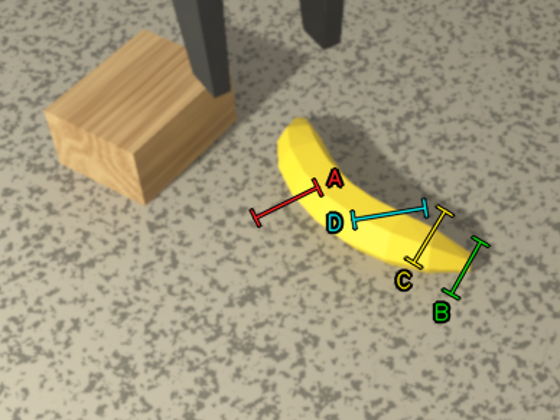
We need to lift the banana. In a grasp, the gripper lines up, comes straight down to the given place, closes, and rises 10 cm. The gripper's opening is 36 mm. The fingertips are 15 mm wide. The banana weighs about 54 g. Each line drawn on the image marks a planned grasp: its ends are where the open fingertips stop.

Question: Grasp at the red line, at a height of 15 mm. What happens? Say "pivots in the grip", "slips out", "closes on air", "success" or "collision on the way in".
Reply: collision on the way in
